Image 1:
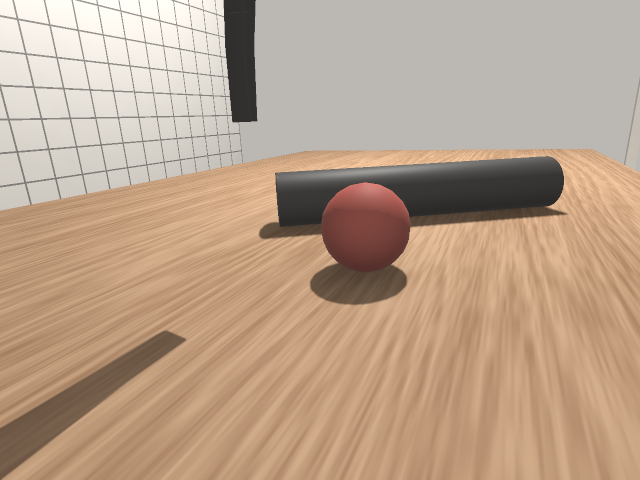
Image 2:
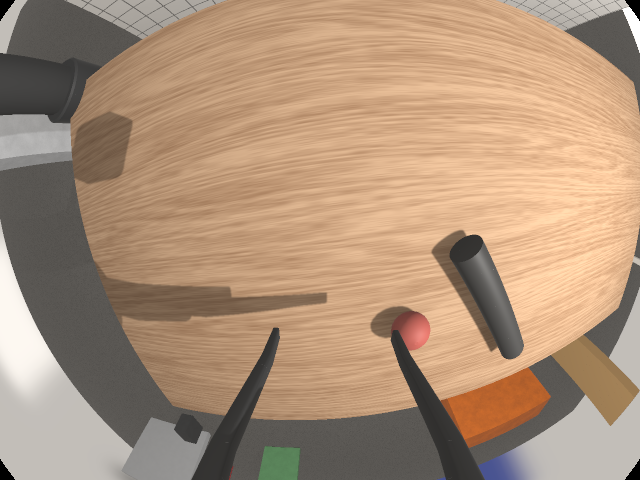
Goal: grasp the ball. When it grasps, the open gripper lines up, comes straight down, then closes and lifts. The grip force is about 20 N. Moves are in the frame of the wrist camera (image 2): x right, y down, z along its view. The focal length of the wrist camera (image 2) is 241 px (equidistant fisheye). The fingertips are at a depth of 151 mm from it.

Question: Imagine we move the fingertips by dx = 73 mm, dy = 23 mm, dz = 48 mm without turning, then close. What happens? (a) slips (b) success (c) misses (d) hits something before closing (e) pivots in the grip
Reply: b
